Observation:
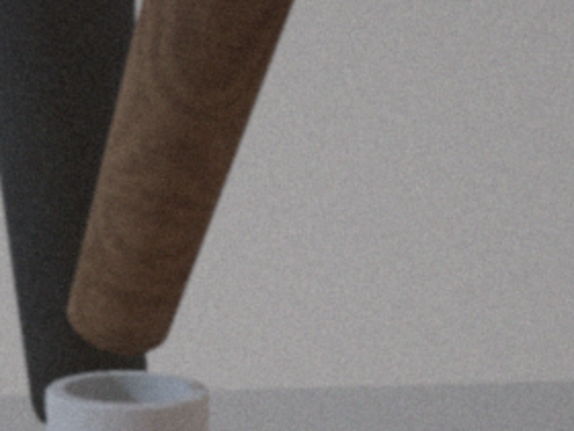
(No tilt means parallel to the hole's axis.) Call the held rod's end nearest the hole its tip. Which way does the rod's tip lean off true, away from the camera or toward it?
Away
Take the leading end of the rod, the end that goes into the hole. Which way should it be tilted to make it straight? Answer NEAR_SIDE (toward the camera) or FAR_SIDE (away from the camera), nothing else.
NEAR_SIDE
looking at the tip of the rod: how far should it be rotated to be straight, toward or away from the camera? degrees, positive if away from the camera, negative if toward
-35°
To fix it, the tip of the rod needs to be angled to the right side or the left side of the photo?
It needs to be angled to the right side.
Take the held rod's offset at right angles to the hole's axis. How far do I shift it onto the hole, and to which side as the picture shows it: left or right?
1.6 mm to the right
